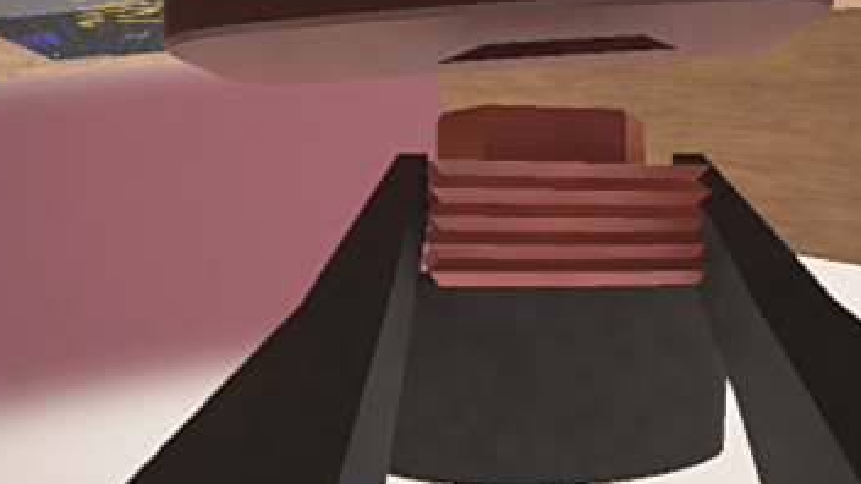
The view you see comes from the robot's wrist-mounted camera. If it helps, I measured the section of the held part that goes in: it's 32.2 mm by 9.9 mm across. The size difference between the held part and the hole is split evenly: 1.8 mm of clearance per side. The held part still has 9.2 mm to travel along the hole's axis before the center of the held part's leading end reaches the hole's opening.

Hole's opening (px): x=561, y=47
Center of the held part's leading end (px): x=550, y=111
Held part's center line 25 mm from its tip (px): x=548, y=284
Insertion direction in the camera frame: [-0.07, -1.00, 0.07]
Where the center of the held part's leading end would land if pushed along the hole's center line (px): x=545, y=48
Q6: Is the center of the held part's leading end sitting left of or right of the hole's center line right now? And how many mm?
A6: 2 mm left
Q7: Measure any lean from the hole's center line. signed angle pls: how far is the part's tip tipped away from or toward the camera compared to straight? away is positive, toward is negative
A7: +2.9°
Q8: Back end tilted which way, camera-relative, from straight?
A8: Toward the camera.
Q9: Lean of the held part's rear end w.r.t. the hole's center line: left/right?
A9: Left
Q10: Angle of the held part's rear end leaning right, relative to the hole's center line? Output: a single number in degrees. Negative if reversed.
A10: -4.3
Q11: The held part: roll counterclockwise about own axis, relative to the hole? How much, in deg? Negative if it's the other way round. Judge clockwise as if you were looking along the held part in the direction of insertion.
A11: -8.0
